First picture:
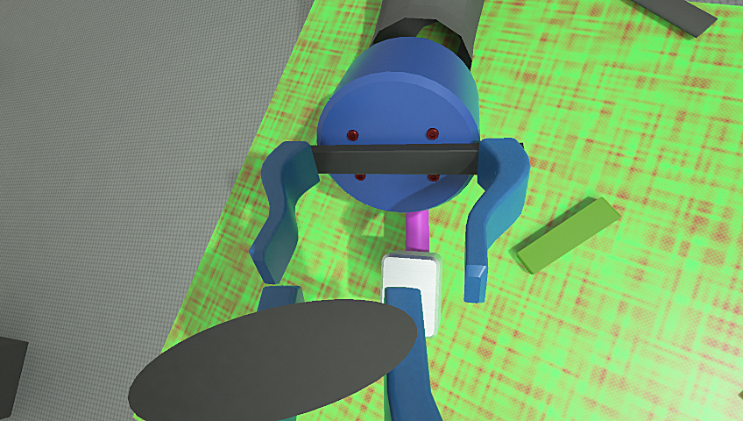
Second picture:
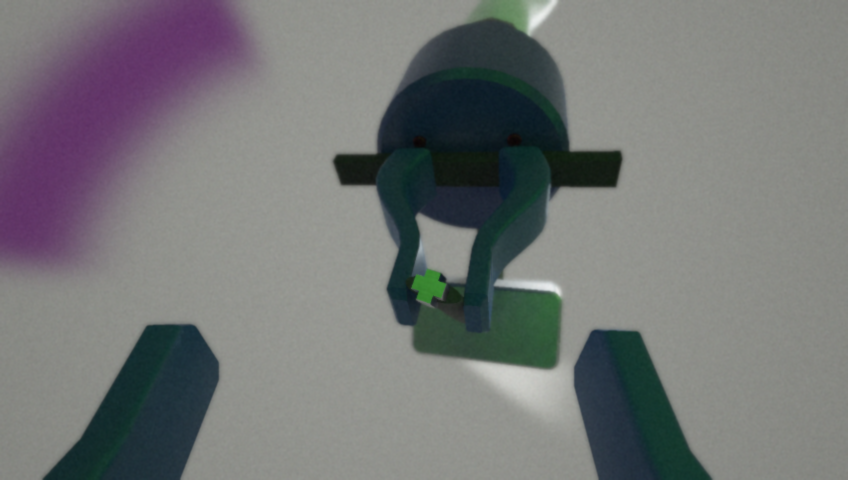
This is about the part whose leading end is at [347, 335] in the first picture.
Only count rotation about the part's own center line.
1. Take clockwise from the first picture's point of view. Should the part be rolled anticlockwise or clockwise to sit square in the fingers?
Clockwise
